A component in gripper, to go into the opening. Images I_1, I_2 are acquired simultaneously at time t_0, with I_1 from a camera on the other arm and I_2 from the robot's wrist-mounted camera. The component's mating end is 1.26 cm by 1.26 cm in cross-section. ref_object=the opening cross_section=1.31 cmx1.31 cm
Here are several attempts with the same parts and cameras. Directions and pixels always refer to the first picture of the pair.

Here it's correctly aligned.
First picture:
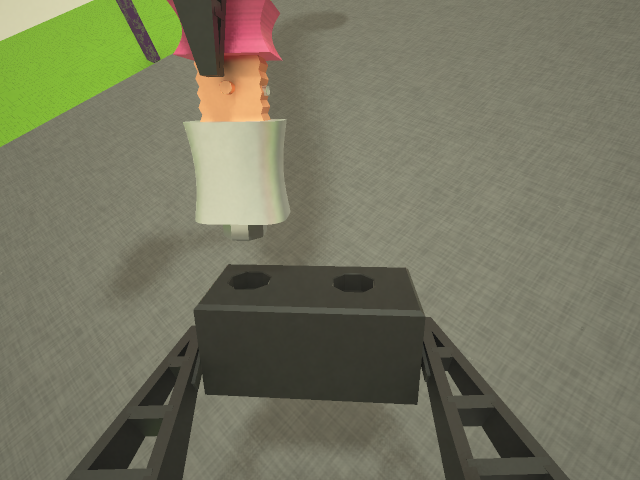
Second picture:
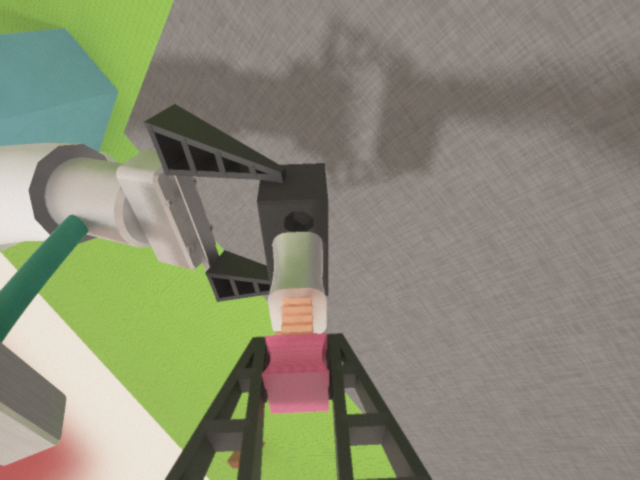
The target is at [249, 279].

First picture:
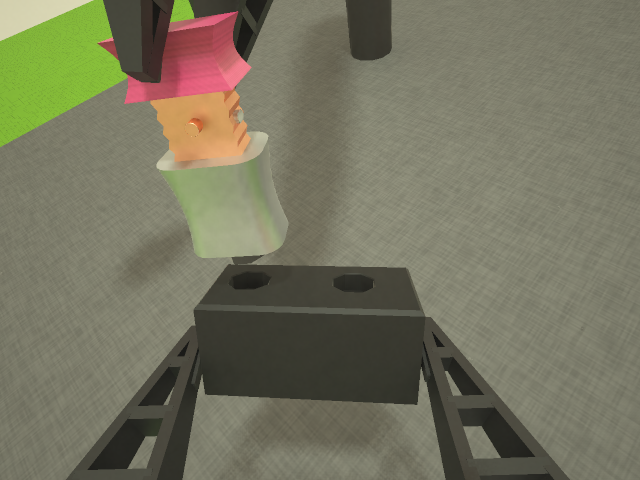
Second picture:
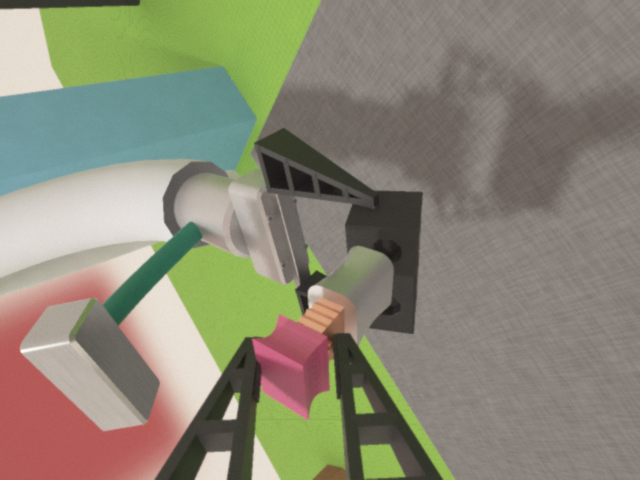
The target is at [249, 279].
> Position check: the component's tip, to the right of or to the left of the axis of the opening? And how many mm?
0.0 mm
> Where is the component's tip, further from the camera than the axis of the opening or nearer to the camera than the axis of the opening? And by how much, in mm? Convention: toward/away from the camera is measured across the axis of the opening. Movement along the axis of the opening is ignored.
nearer, 2.6 mm
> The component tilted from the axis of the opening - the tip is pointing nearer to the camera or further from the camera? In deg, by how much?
further, 16 degrees

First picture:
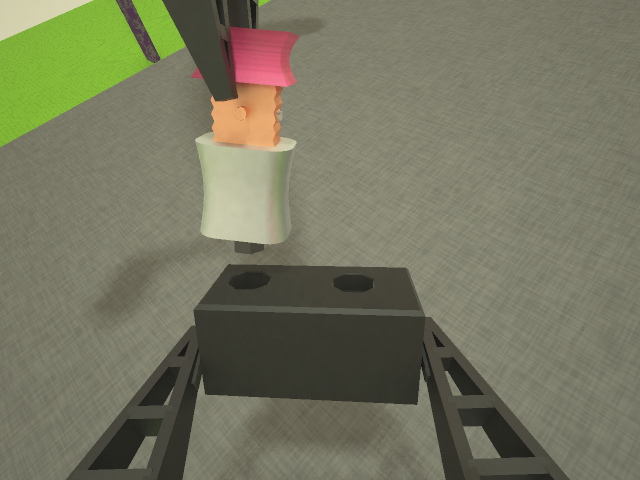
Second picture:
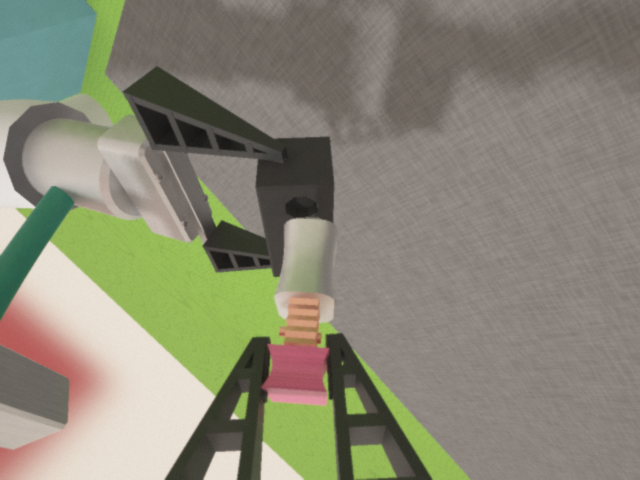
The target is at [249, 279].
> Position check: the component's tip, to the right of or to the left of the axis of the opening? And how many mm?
right, 0.2 mm
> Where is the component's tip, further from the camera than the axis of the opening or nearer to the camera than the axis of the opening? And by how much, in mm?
further, 4.4 mm
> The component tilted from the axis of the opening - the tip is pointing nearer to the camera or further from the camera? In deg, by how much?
further, 8 degrees

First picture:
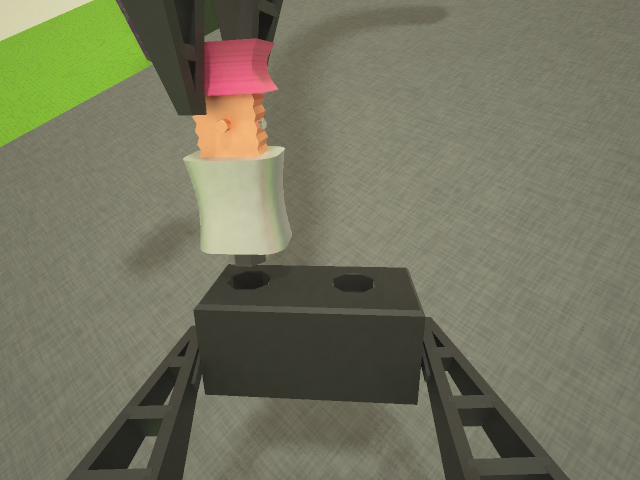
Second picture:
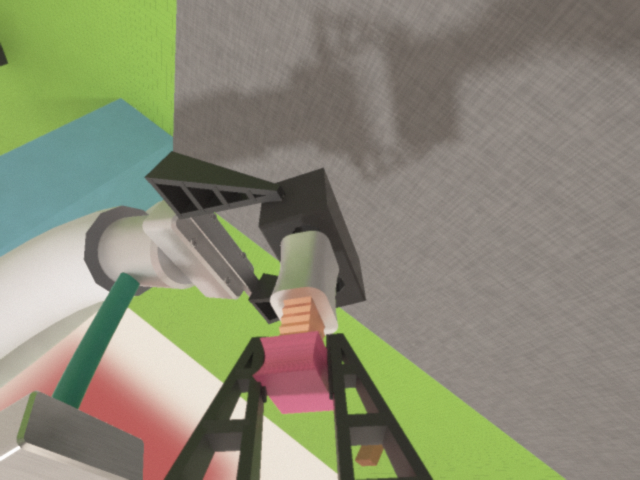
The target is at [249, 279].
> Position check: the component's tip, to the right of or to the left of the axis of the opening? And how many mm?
right, 0.6 mm
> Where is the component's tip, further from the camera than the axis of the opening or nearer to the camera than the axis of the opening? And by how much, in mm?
further, 1.9 mm
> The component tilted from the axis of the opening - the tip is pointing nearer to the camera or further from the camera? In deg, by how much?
further, 4 degrees

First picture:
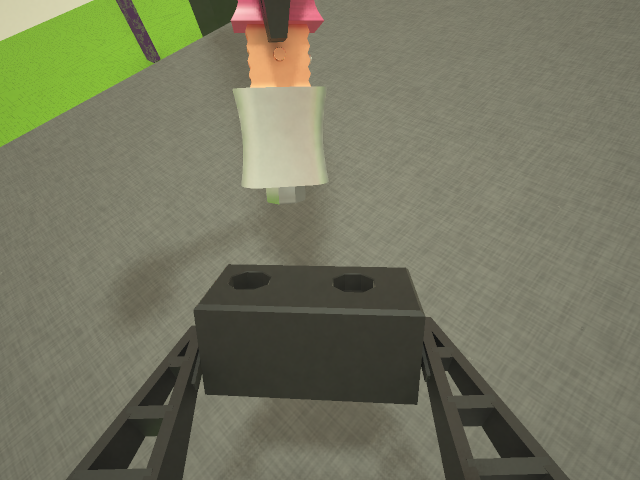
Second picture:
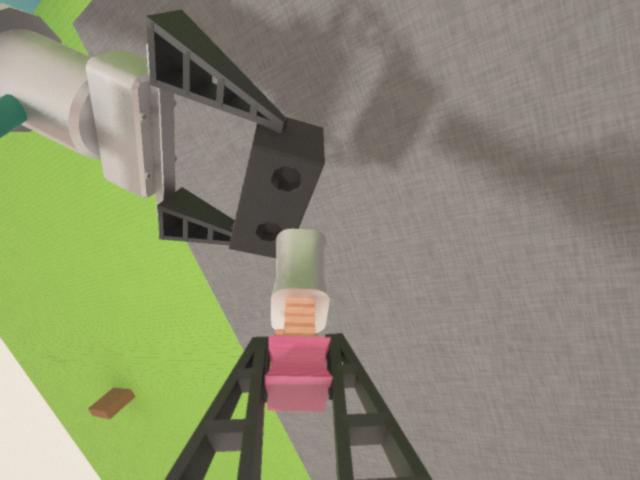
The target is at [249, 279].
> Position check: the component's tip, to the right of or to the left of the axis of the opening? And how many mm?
right, 13.5 mm
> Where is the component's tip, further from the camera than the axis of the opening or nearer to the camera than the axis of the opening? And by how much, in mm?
further, 7.5 mm
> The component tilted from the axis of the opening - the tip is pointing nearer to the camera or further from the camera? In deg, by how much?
0 degrees
